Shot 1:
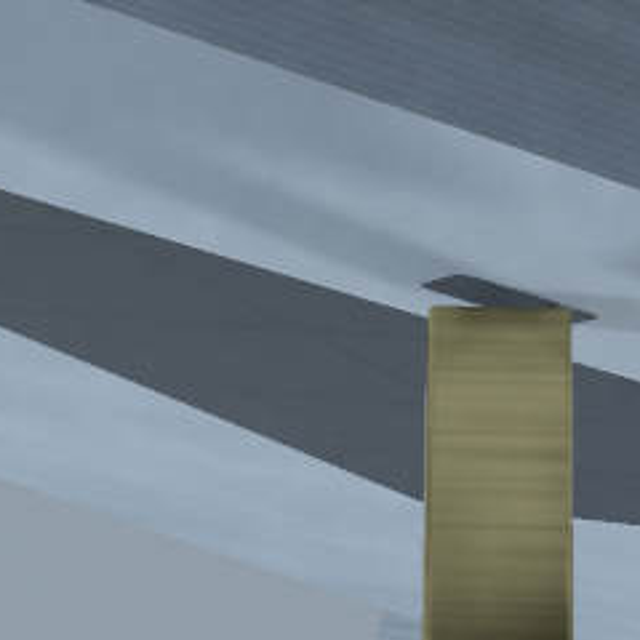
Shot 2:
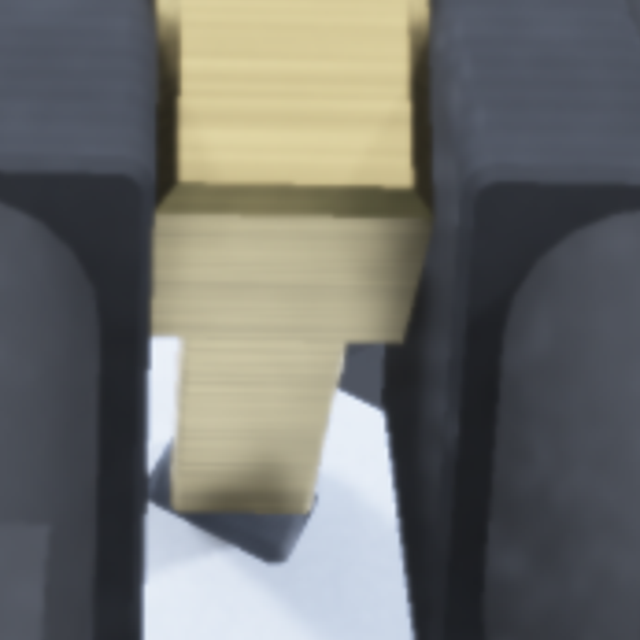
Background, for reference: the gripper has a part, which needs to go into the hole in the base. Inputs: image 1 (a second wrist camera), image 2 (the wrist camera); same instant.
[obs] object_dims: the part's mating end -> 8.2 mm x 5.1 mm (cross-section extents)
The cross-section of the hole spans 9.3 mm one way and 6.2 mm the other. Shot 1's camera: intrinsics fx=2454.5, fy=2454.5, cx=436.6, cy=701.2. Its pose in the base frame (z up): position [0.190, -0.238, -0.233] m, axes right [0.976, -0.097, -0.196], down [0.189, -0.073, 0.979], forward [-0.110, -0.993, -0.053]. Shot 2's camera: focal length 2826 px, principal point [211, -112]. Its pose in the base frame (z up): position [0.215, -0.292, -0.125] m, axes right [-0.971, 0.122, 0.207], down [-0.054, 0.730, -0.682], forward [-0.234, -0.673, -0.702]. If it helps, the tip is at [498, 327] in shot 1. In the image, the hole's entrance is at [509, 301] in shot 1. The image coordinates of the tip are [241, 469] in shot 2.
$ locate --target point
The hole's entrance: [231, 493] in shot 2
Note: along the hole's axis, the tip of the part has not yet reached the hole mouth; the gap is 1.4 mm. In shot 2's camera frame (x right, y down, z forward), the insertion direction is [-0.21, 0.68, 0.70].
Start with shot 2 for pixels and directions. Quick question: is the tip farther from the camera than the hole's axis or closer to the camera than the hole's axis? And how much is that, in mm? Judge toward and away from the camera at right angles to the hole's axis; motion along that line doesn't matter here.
1 mm farther
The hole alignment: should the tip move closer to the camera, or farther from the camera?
Closer
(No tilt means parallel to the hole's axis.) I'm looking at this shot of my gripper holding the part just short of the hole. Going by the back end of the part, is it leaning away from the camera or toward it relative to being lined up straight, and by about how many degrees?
Toward the camera, 18°
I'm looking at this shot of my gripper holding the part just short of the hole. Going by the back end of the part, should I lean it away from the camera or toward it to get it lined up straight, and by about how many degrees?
Away from the camera, 18°
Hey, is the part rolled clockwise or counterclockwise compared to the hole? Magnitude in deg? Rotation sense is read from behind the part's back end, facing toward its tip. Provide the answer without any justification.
26° counterclockwise
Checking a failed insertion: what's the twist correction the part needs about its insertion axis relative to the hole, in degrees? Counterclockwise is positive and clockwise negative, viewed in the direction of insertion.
-26°
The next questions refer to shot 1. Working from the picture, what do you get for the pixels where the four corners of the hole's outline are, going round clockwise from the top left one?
[414, 285], [461, 272], [604, 317], [553, 328]
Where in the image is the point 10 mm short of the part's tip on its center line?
[497, 487]
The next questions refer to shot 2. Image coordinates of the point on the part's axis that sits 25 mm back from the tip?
[262, 317]
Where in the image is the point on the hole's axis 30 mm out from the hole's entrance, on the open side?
[357, 176]
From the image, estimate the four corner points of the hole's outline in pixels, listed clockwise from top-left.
[181, 417], [323, 490], [282, 571], [137, 496]
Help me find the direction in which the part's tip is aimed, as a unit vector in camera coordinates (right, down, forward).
[-0.03, 0.48, 0.87]
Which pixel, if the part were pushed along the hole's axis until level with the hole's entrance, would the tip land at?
[236, 483]
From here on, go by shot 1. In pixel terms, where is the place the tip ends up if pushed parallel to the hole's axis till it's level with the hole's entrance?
[503, 302]
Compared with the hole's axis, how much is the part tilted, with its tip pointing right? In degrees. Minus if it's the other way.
-10
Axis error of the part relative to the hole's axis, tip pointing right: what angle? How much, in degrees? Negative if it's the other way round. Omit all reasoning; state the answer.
-10
